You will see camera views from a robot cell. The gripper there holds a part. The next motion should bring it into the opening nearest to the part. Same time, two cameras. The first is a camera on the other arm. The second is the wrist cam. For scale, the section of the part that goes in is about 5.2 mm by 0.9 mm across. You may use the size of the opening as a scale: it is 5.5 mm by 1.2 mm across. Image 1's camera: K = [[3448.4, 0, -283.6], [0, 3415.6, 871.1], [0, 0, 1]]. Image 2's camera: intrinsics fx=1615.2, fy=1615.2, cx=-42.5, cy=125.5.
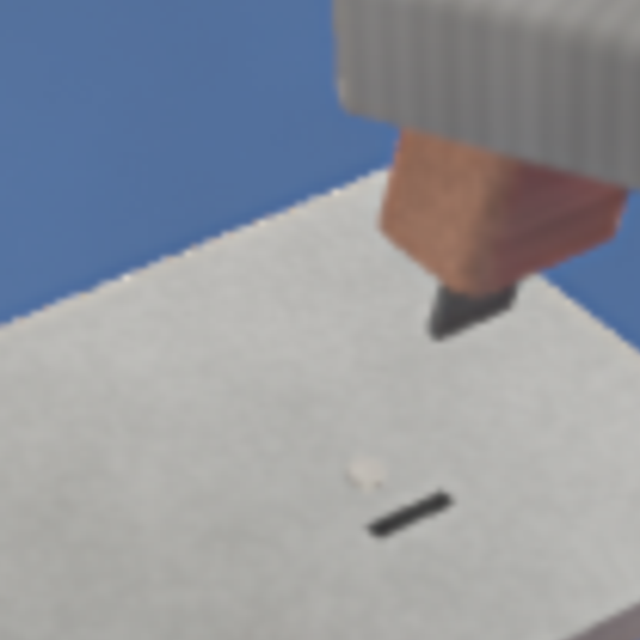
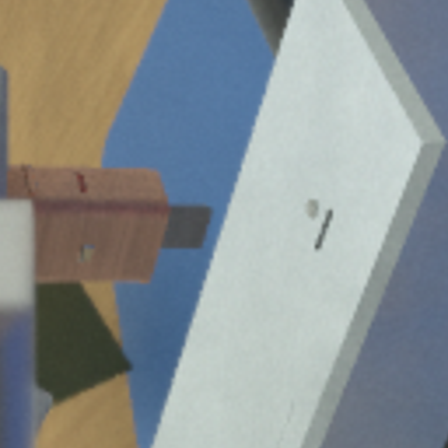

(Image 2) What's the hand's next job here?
It's lined up and straight, so slide it straight in.
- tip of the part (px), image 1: [468, 321]
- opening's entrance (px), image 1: [410, 514]
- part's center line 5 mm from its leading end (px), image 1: [493, 237]
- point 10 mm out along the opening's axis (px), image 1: [456, 362]
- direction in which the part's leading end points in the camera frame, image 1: [-0.07, 0.67, 0.74]
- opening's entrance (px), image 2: [323, 230]
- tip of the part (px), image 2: [206, 227]
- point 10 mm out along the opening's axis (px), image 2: [230, 228]
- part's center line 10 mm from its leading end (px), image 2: [109, 225]
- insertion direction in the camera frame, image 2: [0.98, 0.04, 0.19]
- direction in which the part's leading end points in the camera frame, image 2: [0.98, 0.03, 0.19]
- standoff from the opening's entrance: 12.5 mm
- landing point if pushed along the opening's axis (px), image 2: [323, 230]
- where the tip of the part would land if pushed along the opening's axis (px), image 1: [410, 514]

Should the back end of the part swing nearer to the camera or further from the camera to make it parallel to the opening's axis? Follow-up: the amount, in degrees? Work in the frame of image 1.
0°

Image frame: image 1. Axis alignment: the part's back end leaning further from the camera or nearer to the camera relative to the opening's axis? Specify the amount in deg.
0°
